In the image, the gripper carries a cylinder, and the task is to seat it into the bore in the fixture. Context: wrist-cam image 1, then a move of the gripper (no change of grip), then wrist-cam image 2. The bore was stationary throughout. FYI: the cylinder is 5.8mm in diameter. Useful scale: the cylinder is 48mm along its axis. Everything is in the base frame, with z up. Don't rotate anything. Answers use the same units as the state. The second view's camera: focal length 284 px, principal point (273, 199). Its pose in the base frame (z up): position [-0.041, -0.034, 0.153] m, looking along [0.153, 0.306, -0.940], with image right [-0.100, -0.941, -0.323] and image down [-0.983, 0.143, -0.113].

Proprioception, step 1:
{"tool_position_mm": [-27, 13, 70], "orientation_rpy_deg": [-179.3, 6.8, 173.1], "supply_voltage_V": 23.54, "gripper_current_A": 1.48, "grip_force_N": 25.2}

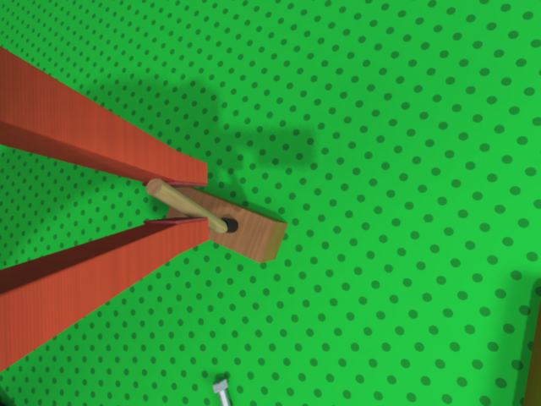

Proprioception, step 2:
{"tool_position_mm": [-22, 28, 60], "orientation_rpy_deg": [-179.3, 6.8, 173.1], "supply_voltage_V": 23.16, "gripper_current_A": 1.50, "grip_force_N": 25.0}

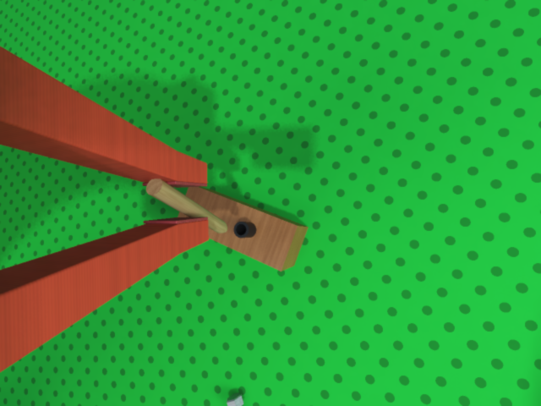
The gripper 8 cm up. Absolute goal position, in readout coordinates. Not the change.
[-22, 28, 140]
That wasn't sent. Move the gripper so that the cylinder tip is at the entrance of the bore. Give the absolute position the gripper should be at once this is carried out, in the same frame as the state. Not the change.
[-22, 31, 36]
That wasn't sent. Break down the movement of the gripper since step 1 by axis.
[5, 15, -10]
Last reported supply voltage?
23.16 V
